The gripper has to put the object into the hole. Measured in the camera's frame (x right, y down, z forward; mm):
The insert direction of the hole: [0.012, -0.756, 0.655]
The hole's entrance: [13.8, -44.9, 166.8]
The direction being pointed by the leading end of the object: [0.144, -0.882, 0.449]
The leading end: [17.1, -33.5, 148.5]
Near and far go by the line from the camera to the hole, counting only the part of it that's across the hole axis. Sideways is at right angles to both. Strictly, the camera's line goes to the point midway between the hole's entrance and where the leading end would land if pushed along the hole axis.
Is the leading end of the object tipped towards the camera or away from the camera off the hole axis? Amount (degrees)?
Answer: towards, 13°
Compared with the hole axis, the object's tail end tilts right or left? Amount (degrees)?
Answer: left, 10°
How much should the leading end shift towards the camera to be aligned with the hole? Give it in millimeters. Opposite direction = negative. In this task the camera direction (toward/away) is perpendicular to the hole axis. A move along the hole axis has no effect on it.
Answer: -5.8
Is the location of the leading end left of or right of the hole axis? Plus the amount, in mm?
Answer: right, 4.4 mm
